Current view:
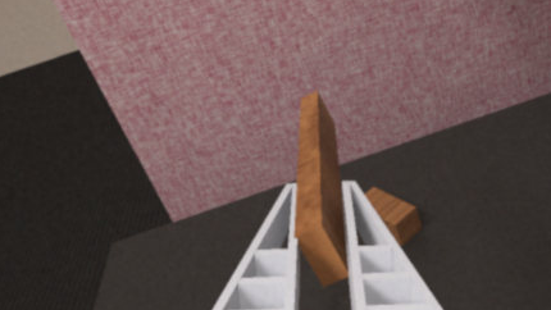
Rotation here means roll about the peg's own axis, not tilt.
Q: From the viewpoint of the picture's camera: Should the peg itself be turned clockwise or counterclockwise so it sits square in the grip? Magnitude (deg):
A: clockwise, 24°
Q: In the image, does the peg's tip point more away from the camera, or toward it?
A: away
